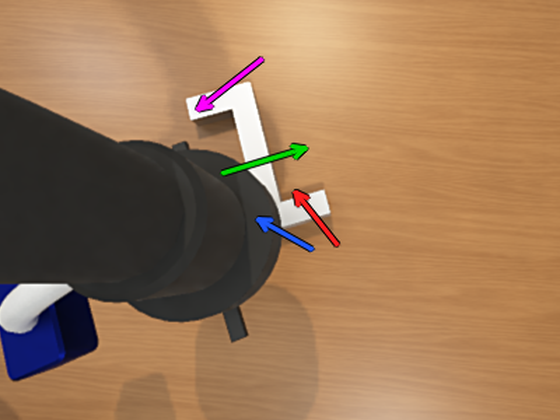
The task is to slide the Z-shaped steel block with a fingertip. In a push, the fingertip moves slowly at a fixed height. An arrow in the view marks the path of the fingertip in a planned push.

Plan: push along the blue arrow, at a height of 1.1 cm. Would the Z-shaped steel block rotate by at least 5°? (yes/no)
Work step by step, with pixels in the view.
The push goes from [311, 249] to [258, 219].
In the view, it goes mostly left.
The center of mass is at [258, 156].
The push's line passes below the center of mass.
Pushing left, below the center of mass, turns it clockwise.
Answer: yes
